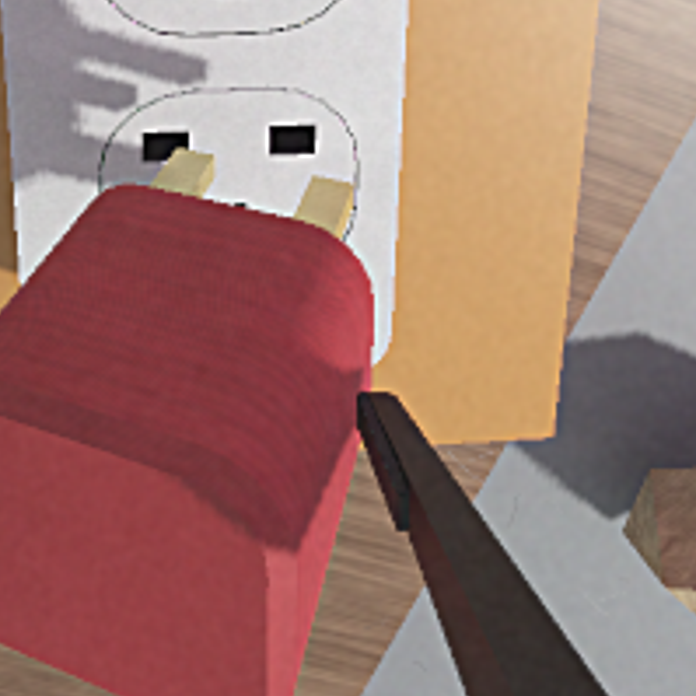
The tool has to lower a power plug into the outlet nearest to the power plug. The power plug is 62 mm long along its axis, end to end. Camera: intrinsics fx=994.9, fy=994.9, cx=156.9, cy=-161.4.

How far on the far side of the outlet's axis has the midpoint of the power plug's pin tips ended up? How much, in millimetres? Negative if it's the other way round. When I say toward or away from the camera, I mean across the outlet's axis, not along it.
-4

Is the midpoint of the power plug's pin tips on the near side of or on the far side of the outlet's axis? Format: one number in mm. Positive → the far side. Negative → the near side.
-4

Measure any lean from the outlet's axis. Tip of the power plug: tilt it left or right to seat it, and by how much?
Left by 25°

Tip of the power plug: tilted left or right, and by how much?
Right by 25°

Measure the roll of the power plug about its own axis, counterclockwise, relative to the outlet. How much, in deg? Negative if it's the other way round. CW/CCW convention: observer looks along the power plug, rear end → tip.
0

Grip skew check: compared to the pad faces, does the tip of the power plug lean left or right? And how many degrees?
Right, 26°

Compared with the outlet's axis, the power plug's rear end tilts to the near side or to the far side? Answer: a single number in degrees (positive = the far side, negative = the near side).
-8
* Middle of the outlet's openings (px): (229, 191)
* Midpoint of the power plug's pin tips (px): (263, 229)
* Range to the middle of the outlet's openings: 18.5 cm
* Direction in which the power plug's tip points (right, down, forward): [0.38, -0.21, 0.90]
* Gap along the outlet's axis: 17 mm
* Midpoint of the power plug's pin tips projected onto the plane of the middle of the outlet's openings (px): (247, 166)
